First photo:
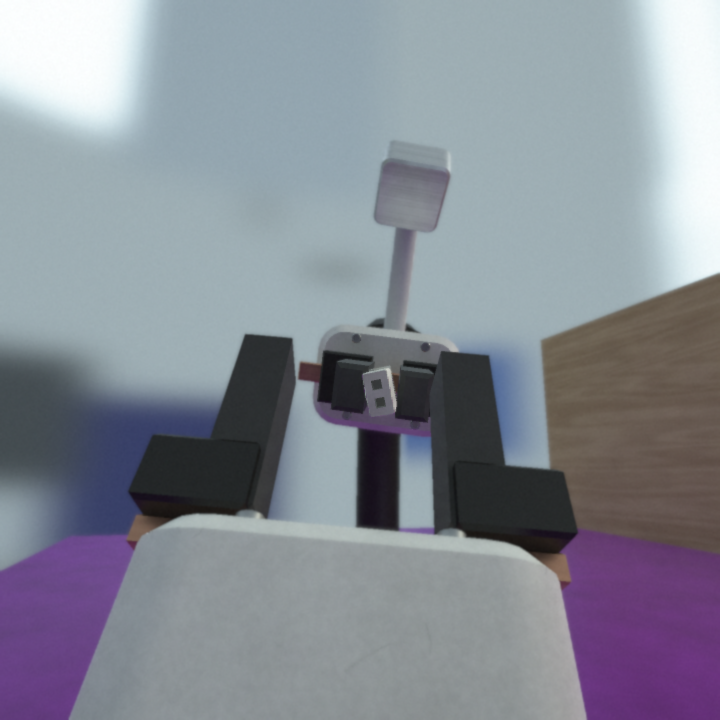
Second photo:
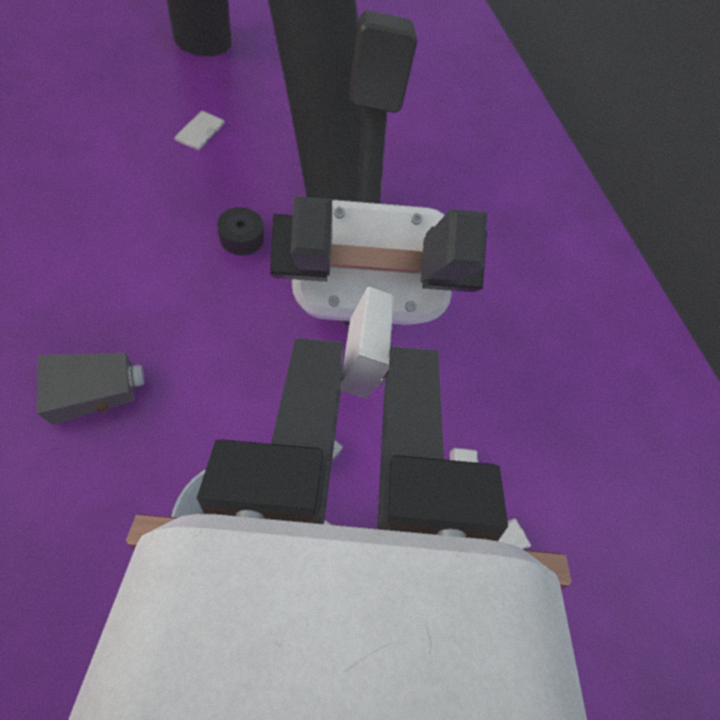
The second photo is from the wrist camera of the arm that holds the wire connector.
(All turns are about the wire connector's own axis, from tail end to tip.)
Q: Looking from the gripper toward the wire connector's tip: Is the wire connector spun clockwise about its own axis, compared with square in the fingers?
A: Yes
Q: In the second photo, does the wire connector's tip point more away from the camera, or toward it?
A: Away
